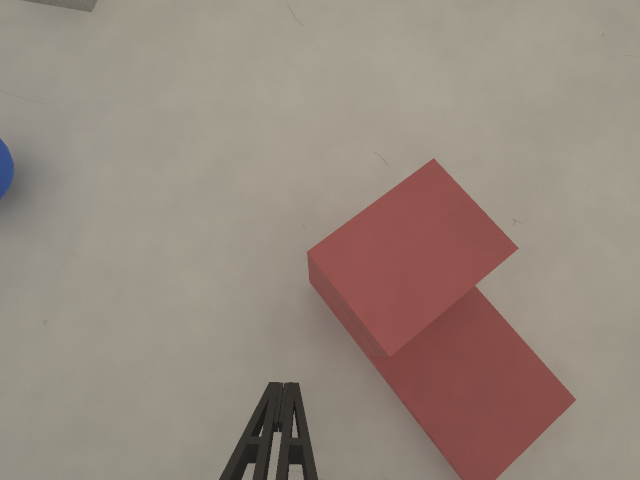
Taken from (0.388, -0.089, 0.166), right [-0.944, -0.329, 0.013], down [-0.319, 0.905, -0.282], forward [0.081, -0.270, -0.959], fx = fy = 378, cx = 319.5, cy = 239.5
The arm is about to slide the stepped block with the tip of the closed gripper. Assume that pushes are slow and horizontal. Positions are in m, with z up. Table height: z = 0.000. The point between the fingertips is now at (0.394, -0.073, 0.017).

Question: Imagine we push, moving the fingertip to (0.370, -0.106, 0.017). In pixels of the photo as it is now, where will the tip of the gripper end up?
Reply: (373, 323)

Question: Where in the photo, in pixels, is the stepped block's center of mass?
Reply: (412, 294)

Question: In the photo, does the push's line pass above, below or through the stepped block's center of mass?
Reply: Through it

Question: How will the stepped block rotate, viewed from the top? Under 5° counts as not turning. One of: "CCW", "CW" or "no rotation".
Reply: no rotation

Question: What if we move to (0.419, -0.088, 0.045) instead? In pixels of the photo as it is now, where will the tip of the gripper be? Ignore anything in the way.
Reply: (219, 318)

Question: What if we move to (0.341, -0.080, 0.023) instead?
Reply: (434, 422)

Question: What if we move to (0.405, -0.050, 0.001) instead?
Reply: (242, 432)

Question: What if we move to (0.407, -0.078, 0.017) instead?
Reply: (257, 362)

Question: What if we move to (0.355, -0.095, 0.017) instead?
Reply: (403, 364)
